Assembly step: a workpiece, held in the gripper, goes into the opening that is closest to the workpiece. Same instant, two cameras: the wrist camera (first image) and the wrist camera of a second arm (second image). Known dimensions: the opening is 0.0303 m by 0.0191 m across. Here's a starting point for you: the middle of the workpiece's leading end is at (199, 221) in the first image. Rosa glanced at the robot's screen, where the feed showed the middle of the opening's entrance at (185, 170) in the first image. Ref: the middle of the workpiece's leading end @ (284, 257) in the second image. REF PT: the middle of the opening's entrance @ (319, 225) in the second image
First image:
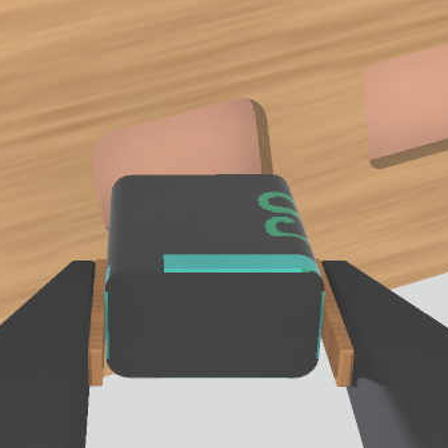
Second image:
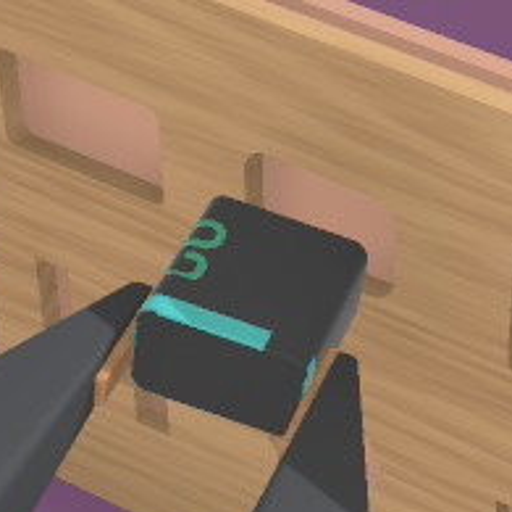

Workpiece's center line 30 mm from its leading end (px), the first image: (211, 314)
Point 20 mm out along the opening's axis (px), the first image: (231, 207)
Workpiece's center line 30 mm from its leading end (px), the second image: (223, 364)
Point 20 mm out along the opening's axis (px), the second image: (248, 281)
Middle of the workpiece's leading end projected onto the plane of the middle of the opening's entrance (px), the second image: (336, 216)
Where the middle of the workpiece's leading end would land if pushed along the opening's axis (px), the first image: (168, 193)
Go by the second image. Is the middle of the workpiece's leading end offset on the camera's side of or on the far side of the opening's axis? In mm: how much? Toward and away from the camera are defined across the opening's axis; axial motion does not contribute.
Camera's side, 4.7 mm
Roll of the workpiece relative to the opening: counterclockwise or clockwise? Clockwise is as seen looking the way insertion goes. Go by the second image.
Clockwise
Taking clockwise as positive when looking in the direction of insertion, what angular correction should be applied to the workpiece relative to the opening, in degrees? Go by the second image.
-9.4°
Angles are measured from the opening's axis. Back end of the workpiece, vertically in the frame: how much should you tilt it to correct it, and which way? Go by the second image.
12.9°, up
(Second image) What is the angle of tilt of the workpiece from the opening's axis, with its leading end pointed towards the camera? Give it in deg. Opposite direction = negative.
-12.1
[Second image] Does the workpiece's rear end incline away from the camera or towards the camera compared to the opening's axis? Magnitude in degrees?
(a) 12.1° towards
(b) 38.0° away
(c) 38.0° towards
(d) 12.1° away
a
